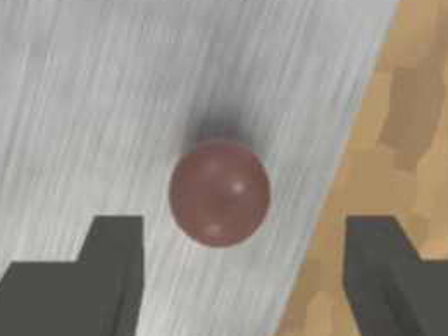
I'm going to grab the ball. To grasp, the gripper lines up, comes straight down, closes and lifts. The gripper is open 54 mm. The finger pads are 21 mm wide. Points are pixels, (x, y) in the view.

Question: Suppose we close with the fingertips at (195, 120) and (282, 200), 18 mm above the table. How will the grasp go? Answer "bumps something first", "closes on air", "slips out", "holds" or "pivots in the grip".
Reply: holds
